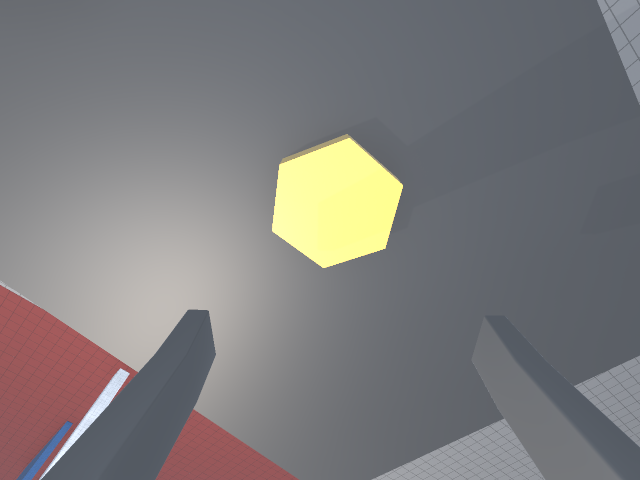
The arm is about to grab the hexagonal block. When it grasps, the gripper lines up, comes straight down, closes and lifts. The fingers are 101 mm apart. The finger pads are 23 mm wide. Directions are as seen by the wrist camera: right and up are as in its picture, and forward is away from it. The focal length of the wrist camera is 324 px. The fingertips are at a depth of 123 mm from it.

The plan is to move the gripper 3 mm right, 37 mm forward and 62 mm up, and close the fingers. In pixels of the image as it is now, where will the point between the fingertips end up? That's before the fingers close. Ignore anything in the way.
(344, 190)

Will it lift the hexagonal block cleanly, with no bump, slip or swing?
Yes.

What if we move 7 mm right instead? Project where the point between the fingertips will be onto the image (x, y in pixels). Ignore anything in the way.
(363, 336)

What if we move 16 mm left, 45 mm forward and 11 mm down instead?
(307, 330)
